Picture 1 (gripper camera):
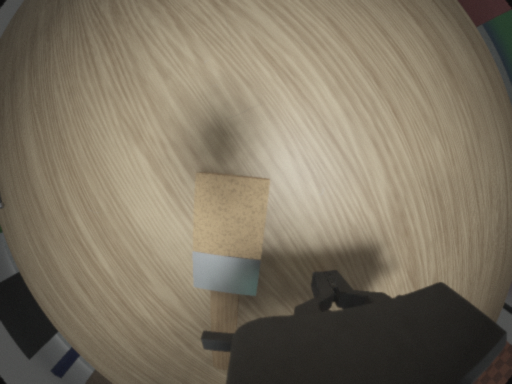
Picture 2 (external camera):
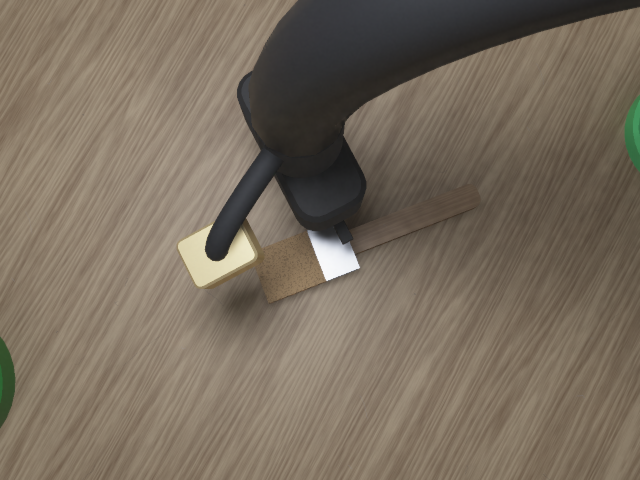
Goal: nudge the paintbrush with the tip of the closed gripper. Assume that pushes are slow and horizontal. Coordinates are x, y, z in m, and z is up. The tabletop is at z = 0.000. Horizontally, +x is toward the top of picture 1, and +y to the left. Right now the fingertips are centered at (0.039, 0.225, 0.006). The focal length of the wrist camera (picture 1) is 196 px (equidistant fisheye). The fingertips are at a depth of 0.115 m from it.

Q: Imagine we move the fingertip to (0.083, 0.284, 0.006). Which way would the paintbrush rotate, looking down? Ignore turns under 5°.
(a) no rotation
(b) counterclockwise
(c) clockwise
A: b

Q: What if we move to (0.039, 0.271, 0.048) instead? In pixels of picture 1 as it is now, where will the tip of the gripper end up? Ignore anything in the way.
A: (252, 329)
